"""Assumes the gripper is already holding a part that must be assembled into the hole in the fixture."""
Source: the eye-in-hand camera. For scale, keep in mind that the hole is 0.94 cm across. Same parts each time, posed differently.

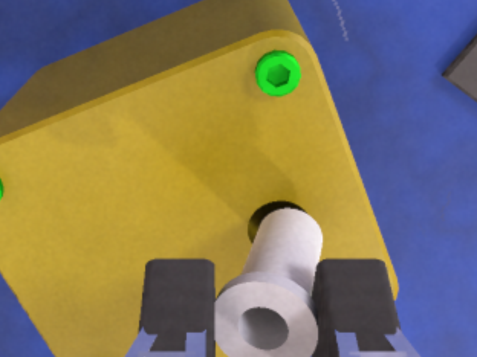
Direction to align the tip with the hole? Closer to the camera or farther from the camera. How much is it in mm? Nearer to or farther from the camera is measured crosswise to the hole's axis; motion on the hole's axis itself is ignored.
0 mm

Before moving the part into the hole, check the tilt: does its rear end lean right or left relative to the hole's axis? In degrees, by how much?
13 degrees left

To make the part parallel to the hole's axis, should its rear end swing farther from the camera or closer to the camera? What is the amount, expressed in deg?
4 degrees farther

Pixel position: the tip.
(290, 237)

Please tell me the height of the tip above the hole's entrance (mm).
3

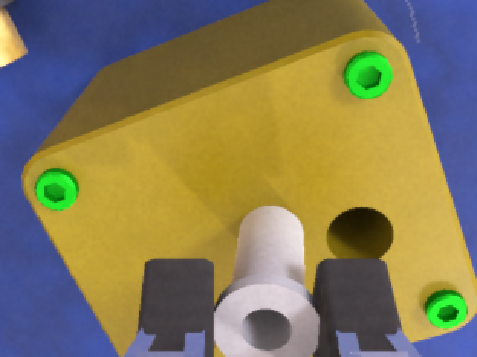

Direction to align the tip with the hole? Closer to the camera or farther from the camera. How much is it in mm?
3 mm farther

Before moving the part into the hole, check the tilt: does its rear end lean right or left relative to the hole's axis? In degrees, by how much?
3 degrees left

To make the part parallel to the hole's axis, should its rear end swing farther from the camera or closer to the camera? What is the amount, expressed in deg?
1 degree farther

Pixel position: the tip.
(271, 234)

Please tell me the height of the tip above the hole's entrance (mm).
0

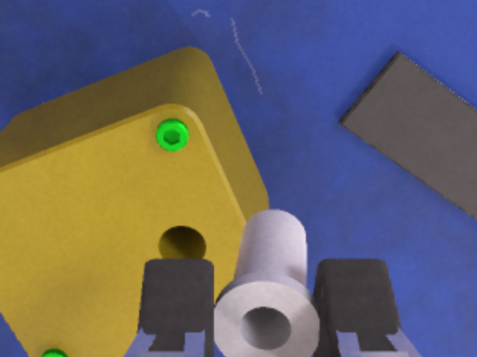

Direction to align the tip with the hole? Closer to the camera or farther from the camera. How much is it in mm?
20 mm farther

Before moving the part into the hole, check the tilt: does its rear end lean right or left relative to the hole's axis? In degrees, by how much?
5 degrees left

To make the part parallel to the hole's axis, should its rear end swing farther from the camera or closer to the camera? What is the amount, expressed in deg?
2 degrees farther

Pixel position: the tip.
(273, 238)

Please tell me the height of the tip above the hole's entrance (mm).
29

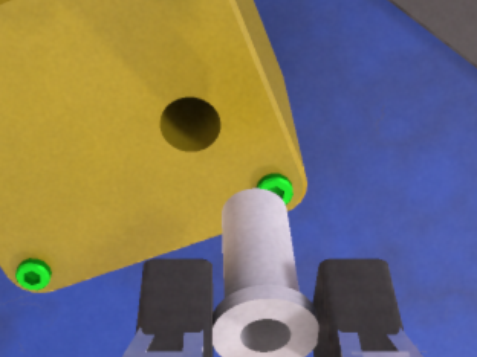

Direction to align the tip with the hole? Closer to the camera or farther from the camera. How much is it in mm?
7 mm closer

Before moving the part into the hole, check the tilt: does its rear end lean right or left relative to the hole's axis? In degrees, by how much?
1 degree right

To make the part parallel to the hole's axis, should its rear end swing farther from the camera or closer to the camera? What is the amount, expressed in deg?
7 degrees closer

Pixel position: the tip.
(254, 214)

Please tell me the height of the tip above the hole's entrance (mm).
14

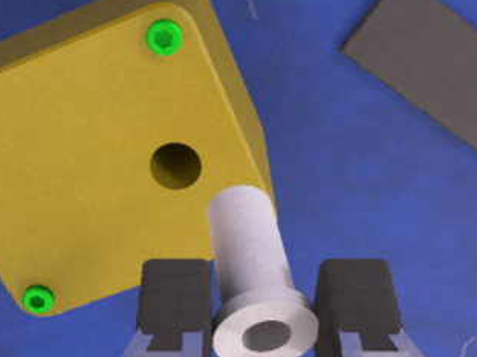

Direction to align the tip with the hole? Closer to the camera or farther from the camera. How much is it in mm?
6 mm farther

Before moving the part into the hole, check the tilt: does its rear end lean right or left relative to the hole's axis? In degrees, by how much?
8 degrees right

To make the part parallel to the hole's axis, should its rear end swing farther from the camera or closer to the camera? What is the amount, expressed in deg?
14 degrees closer

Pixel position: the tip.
(239, 210)

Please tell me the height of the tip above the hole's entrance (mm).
27

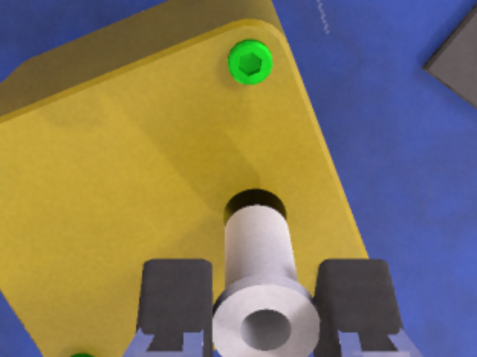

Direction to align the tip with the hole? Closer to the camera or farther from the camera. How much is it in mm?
0 mm

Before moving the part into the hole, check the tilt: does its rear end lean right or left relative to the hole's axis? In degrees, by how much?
0 degrees

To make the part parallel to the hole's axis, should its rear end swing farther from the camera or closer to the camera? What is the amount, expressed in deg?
0 degrees

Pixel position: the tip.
(256, 233)

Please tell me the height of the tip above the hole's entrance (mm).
5

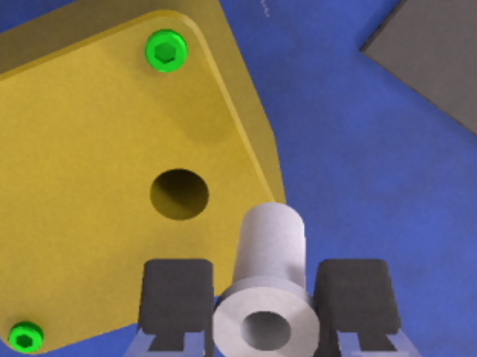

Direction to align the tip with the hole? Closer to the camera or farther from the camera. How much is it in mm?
1 mm farther

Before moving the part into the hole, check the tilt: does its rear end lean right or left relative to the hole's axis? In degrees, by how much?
6 degrees left

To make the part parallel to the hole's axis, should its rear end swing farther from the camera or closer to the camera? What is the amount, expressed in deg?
0 degrees

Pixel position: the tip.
(272, 230)

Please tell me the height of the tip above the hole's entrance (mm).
12

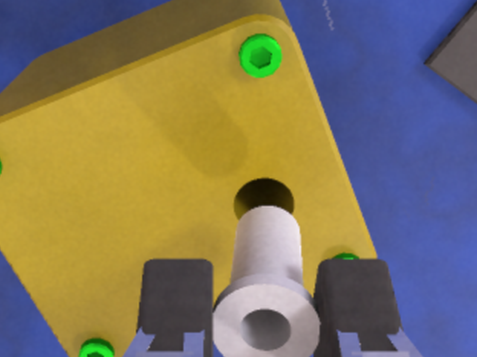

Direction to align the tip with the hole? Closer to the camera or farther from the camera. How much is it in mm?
0 mm

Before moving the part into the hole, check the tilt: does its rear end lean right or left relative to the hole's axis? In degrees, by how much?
4 degrees left

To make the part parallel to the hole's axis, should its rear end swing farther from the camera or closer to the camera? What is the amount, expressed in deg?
1 degree farther

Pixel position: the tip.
(267, 234)

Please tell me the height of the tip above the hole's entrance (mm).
9
